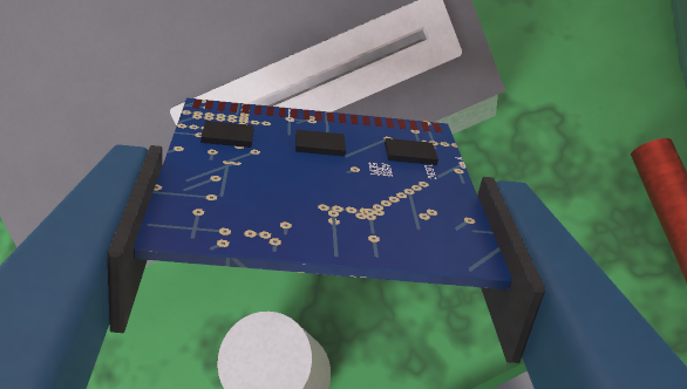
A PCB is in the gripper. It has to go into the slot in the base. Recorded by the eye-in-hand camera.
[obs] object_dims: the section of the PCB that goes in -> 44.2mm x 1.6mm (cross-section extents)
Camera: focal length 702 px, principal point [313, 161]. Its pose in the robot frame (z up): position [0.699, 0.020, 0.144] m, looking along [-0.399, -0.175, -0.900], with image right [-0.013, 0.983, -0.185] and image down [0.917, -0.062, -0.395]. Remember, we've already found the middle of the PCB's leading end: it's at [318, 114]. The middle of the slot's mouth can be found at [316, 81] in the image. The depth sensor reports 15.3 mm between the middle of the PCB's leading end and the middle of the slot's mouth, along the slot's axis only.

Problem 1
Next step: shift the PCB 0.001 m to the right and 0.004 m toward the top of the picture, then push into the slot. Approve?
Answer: Not yet. Swing the PCB's rear end 2.6° to the right and 18.7° toward the top of the picture, pivoting on its leading end. Turn it 29.0° anticlockwise, as seen from its rear end. Then make that move, and push it straight in.

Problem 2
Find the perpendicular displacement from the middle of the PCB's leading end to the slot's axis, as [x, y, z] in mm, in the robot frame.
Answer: [-3.8, 1.2, 2.3]

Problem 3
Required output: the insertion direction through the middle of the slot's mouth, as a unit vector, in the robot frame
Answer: [-0.56, -0.22, -0.80]

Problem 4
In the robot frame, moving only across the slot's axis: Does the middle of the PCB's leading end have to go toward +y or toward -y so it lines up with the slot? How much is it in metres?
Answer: +y, 0.001 m
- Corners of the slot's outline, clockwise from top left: [206, 123], [423, 29], [427, 39], [211, 133]
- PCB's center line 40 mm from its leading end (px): [324, 258]
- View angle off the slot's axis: 5.5°
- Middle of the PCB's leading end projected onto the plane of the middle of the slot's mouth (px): [312, 105]
